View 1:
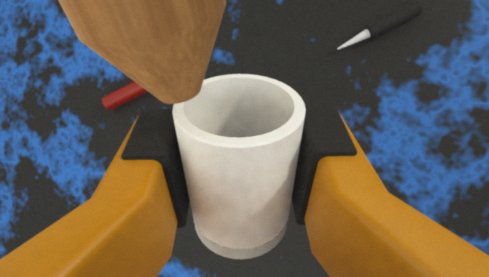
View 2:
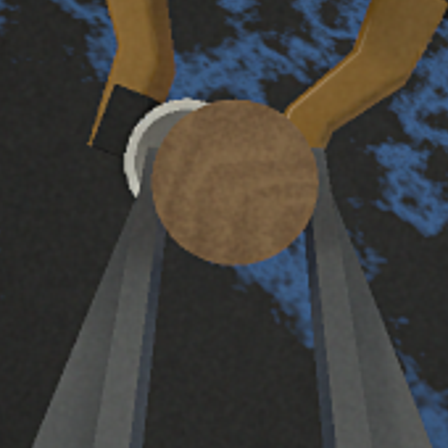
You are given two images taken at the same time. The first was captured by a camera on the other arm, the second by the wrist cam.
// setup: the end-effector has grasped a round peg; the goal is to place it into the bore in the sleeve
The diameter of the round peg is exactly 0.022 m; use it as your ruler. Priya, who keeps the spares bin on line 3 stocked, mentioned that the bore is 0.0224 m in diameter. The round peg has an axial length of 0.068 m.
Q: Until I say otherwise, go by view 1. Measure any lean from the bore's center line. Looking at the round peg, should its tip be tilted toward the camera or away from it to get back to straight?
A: away
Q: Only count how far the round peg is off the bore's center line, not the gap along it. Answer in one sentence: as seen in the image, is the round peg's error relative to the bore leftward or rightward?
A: Its error is leftward.
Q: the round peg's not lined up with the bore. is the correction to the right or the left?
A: to the right
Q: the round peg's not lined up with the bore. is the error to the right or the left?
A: to the left
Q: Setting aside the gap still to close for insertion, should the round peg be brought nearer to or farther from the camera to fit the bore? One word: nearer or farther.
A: farther
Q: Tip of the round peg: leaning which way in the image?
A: Right
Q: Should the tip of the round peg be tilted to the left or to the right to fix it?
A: The tip should be tilted to the left.
